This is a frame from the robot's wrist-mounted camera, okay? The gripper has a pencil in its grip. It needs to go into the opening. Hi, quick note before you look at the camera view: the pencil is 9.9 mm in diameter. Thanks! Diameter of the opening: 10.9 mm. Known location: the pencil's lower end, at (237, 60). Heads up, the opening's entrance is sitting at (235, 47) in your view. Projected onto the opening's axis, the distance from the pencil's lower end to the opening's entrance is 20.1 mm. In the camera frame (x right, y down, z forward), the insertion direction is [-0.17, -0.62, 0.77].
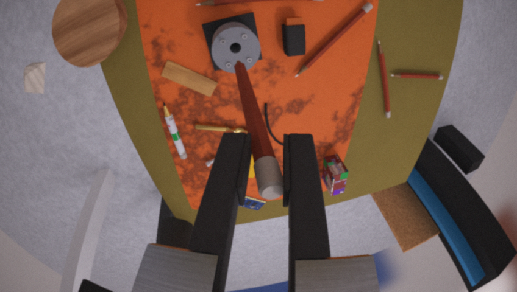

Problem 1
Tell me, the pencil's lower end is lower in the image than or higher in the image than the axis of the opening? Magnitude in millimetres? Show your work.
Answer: Leading end at (237, 60), opening at (235, 47)
Gap along the axis ≈ 20.1 mm
Pushed straight in, it lands at (236, 54)
Its miss has a component of 6.8 px down in the image
Scale that way ≈ 0.97 px/mm
Offset = 6.8 / 0.97 = 7.0 mm
So: lower, 7.0 mm

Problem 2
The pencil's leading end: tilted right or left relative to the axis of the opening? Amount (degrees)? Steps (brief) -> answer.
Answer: Leading end at (237, 60)
50 mm back along its center line: (243, 81)
If it were straight, that would be at (244, 80)
The difference has a component of 0.8 px left
At about 1.44 px/mm, that's 0.8 / 1.44 = 0.6 mm
Its tail end leans asin(0.6 / 50) = 1° that way, so its leading end points right
So: right, 1°

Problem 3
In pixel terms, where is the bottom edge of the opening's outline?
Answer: (235, 53)

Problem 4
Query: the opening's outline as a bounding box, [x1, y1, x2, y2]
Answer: [229, 42, 241, 53]

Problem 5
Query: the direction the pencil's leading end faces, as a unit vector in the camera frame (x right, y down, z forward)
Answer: [-0.16, -0.63, 0.76]
